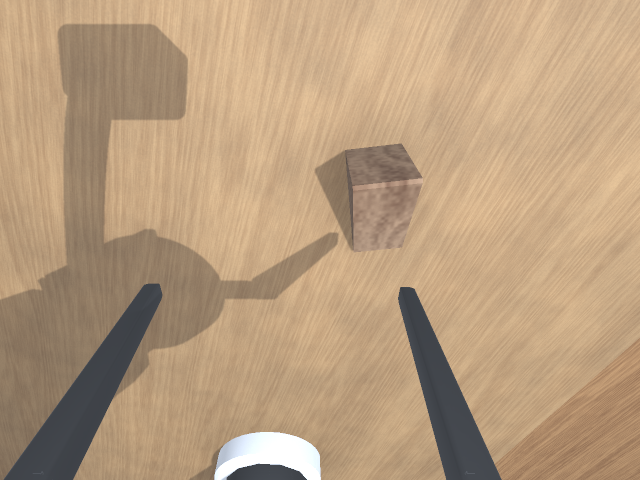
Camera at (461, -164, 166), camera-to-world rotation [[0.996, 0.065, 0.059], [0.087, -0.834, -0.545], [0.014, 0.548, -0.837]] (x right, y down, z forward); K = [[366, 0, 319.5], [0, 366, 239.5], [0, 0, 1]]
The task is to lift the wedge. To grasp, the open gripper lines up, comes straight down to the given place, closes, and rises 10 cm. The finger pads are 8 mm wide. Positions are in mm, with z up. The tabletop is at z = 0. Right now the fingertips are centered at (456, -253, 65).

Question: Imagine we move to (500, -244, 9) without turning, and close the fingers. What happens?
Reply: It's held firmly, and lifts cleanly.

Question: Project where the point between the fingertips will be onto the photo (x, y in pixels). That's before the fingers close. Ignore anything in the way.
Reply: (382, 204)

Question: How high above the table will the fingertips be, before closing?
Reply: 9 mm

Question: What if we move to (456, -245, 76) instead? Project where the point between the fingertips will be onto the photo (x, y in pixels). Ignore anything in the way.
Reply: (279, 292)

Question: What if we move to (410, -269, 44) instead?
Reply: (177, 280)

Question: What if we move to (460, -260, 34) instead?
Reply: (295, 254)

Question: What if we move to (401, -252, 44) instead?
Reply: (147, 246)
